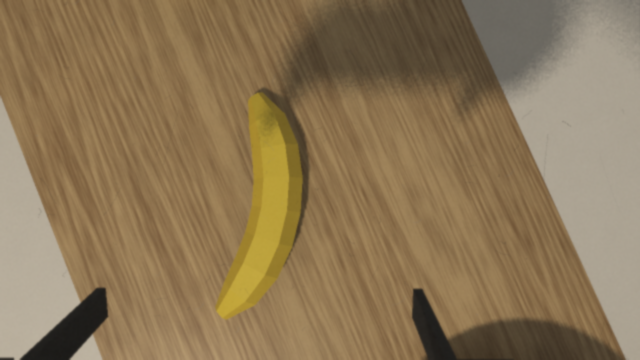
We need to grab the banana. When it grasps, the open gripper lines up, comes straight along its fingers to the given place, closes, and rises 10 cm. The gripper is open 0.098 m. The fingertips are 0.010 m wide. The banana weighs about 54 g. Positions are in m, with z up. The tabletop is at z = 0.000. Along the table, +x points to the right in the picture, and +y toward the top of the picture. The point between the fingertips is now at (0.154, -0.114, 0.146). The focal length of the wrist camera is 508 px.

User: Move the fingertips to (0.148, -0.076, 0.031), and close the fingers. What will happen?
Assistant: The fingers miss it, and close on air.

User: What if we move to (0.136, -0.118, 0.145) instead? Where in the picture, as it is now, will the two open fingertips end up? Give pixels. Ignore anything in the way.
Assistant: (54, 313) and (355, 314)

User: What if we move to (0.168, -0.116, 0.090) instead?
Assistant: (194, 284) and (420, 285)

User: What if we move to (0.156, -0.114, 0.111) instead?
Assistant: (149, 286) and (399, 287)

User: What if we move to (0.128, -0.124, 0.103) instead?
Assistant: (87, 308) and (328, 309)
